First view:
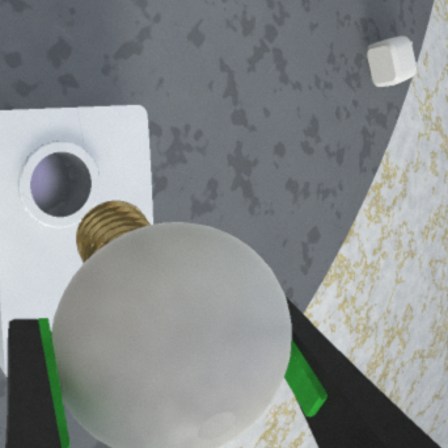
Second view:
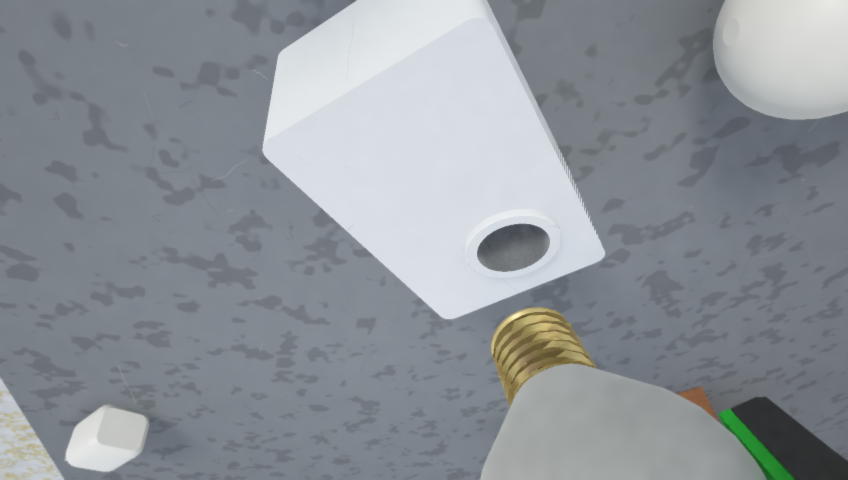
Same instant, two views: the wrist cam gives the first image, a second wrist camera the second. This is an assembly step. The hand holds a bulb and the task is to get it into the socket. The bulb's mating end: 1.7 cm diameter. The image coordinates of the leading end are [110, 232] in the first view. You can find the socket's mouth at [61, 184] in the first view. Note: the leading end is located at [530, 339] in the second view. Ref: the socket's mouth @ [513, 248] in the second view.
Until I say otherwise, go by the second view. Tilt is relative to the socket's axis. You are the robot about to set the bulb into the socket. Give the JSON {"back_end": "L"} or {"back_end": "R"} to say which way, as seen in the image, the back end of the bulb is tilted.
{"back_end": "R"}
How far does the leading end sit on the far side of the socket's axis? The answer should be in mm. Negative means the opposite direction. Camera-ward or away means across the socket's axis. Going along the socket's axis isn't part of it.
-9.0
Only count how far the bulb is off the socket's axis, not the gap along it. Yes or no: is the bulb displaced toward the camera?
Yes
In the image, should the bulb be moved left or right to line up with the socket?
Right
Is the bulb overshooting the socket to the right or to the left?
left
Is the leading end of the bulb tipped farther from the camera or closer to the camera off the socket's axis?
Farther
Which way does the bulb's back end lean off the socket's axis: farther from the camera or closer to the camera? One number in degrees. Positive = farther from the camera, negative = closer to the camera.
-19
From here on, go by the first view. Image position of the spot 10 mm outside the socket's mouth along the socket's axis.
[75, 186]
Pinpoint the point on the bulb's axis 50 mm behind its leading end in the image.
[195, 387]
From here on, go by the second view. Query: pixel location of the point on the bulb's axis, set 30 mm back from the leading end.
[591, 467]
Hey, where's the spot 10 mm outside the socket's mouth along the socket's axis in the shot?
[522, 280]
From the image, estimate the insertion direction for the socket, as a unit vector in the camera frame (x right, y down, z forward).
[-0.10, -0.75, 0.66]
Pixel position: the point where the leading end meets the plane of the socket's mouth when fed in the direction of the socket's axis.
[500, 228]
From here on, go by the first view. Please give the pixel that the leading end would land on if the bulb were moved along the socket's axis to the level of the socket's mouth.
[62, 216]
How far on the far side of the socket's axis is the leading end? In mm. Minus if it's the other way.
2.6
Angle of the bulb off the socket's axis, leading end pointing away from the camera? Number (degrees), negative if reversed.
6
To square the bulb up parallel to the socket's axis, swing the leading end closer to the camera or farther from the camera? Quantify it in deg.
Closer, 6°
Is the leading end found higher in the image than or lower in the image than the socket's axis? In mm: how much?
Lower, 8.8 mm
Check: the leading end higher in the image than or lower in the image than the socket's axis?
Lower
